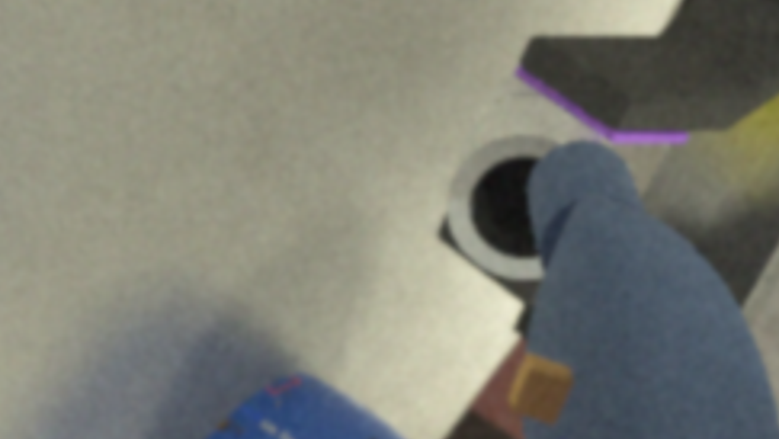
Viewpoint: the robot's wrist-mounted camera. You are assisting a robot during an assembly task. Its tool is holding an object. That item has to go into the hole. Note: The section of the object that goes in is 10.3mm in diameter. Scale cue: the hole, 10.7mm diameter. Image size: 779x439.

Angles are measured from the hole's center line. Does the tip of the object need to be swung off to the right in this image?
Yes.
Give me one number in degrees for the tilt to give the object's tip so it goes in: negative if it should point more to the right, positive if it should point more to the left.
-6°
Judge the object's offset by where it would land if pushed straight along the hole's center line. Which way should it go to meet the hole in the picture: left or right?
Left
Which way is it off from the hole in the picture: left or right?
Right
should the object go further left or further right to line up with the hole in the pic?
further left
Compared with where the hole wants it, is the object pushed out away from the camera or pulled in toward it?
Pulled in
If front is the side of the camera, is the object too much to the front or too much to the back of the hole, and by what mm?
Too much to the front, 3.8 mm.
